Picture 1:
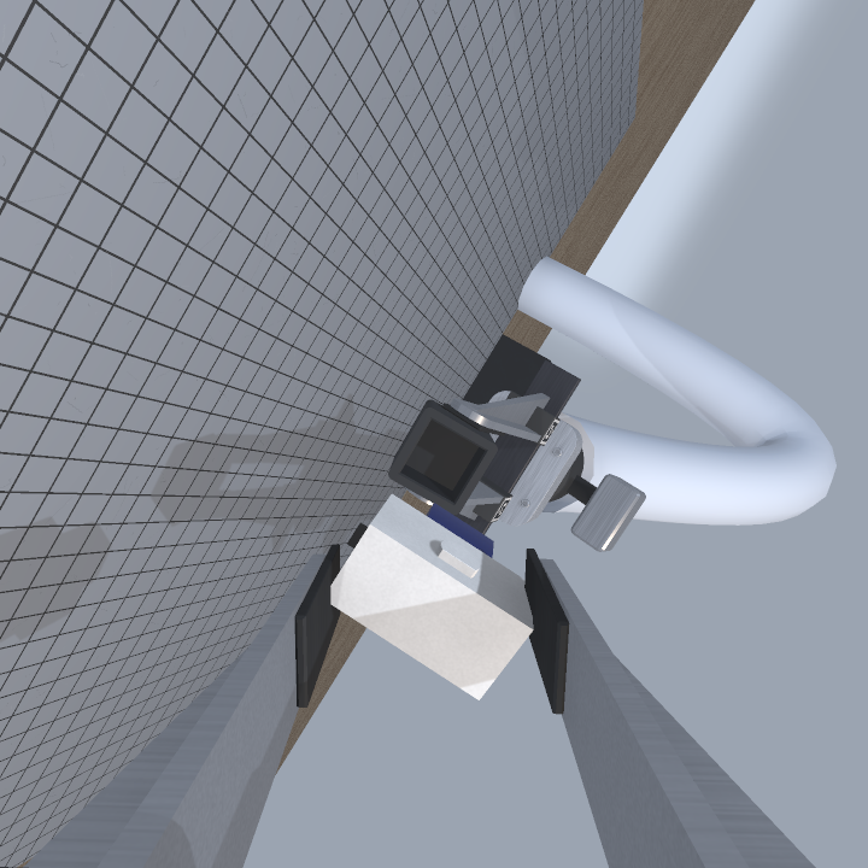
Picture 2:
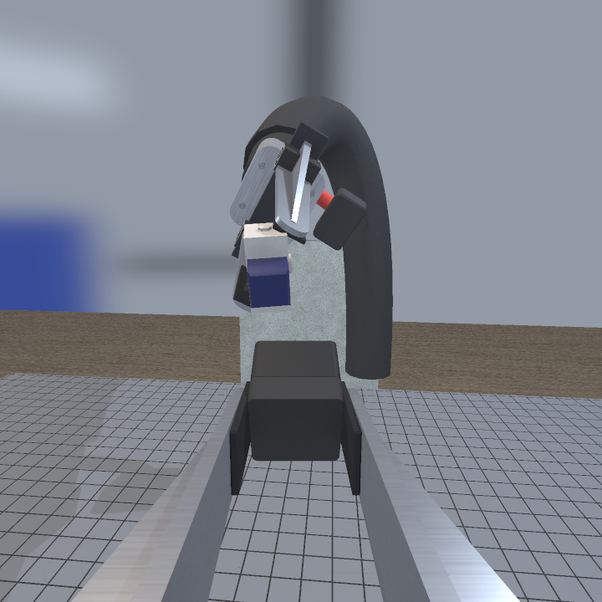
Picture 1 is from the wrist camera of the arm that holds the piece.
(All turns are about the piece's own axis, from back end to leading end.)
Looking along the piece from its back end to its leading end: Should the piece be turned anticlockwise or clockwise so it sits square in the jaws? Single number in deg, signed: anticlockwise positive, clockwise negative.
31
